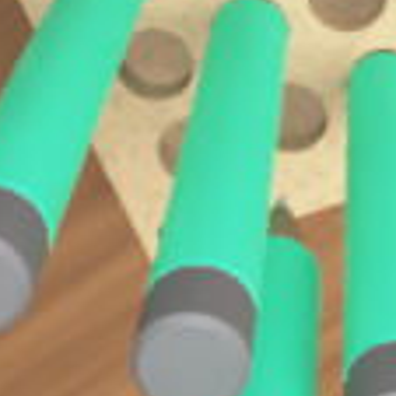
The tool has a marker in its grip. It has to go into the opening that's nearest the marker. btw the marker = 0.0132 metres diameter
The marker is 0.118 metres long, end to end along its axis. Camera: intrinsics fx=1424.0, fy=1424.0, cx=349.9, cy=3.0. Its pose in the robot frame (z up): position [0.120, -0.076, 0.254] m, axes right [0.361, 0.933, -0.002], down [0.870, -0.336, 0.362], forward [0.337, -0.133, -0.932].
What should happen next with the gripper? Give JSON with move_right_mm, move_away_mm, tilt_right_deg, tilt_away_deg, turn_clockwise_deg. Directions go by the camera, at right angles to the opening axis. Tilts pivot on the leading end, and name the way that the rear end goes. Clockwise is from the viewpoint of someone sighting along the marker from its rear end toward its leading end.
{"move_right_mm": -0.1, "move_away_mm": 0.0, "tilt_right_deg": 0, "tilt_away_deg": 0, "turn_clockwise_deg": 0}

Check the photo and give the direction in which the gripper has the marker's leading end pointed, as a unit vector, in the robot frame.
[0.00, 0.00, -1.00]

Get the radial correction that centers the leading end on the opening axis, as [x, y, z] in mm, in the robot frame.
[-0.1, 0.0, 0.0]

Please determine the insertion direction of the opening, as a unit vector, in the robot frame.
[0.00, 0.00, -1.00]

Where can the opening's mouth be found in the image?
(289, 118)

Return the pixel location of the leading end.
(282, 198)

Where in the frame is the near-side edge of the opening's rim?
(292, 83)

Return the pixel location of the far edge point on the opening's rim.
(286, 152)

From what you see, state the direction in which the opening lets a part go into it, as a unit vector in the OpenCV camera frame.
[0.00, -0.36, 0.93]

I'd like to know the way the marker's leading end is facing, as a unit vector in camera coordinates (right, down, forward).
[0.00, -0.36, 0.93]

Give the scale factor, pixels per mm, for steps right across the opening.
5.7

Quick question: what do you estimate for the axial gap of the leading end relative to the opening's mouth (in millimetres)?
29 mm

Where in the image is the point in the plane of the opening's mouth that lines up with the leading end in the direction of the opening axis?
(289, 118)

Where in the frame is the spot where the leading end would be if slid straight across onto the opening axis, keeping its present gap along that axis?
(281, 198)

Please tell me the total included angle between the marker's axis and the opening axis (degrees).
0.0°
